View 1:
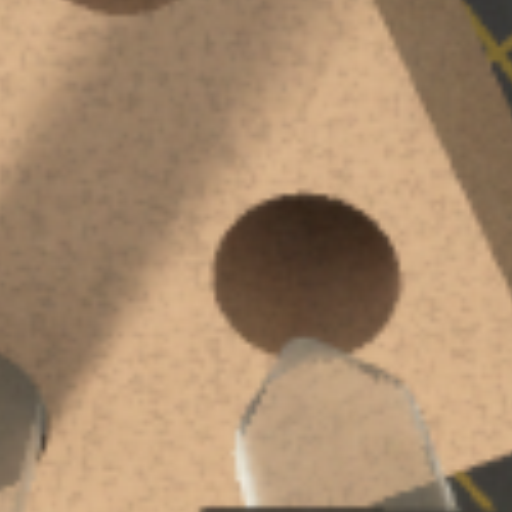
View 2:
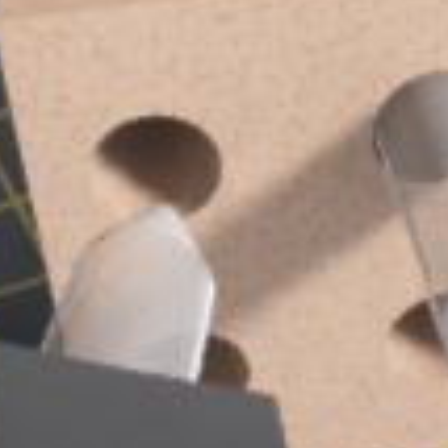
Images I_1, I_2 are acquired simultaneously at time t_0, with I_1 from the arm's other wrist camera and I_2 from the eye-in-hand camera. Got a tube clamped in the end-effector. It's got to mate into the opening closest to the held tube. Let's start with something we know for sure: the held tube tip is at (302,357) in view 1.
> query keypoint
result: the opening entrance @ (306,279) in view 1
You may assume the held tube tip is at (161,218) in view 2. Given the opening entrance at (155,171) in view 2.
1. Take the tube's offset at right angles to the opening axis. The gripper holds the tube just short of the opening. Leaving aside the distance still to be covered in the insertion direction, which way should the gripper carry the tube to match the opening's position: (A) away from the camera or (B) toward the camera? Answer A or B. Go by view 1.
B
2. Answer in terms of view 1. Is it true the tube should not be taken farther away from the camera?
Yes
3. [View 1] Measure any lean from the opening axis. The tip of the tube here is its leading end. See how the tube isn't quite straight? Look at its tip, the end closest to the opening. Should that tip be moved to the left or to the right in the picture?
Right
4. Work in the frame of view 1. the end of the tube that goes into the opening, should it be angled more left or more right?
right
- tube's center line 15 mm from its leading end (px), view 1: (334,458)
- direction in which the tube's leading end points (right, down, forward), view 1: [-0.19, -0.63, 0.76]
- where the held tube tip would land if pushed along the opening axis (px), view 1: (308,290)
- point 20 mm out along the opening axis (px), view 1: (296,409)
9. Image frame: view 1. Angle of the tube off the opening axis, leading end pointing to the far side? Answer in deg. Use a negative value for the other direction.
1
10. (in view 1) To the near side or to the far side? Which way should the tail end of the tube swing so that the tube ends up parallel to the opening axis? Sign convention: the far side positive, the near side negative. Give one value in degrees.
1
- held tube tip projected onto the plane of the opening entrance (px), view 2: (157,164)
